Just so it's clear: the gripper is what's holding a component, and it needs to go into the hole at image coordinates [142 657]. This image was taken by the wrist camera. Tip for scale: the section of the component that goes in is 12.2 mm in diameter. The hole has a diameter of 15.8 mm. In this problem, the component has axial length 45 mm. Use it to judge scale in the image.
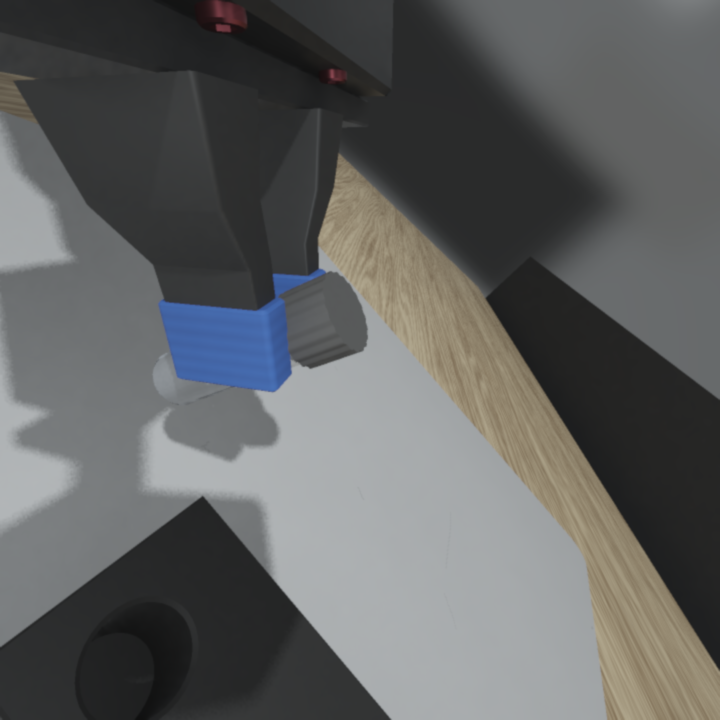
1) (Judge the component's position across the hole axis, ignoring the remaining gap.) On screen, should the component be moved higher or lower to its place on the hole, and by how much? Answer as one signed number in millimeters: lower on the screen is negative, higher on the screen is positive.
-46.5 mm
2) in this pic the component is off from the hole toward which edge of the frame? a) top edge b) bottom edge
a
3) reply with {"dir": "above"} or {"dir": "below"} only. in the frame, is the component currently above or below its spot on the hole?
{"dir": "above"}
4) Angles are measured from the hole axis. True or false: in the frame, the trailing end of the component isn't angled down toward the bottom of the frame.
False
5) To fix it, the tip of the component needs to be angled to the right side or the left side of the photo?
It needs to be angled to the right side.
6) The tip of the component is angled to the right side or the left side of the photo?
It is angled to the left side.
